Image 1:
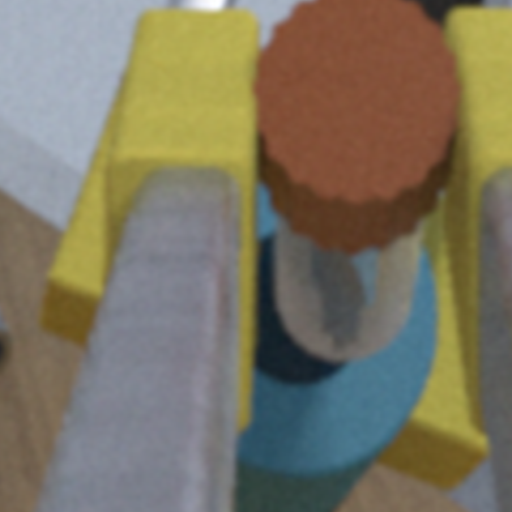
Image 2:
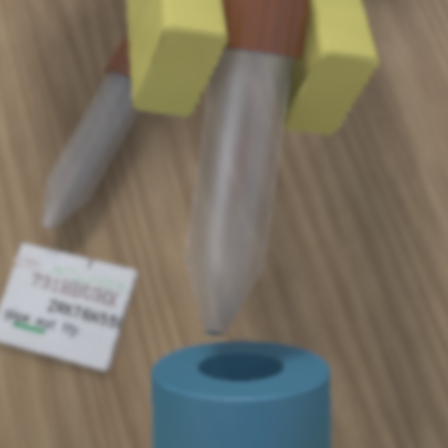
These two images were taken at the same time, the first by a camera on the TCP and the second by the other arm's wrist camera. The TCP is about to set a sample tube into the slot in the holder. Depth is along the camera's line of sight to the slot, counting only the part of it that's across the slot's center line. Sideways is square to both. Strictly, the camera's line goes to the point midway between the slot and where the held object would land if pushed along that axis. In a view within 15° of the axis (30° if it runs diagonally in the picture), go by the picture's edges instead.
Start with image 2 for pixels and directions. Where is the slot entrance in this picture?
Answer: (240, 366)

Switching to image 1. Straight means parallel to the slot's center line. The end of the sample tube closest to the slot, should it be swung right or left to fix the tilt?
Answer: It should be swung left.

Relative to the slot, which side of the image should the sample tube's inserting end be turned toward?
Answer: Left

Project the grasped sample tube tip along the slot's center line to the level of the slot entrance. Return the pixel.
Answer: (333, 335)

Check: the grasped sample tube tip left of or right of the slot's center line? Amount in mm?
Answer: 4.0 mm right

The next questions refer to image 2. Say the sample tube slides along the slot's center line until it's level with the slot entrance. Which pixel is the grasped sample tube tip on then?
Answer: (214, 364)

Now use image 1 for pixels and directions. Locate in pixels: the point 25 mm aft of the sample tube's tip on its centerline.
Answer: (348, 223)

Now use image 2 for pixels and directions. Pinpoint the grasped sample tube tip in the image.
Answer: (214, 333)

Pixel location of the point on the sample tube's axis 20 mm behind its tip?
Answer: (233, 198)

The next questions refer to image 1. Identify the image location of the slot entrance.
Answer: (297, 304)

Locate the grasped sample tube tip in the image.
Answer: (342, 320)

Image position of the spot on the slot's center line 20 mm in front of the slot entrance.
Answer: (336, 232)

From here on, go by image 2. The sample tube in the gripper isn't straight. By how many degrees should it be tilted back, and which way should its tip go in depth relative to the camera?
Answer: 2.4°, tip away from the camera

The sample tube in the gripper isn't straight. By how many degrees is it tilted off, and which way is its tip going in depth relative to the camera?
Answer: 2.4°, tip toward the camera
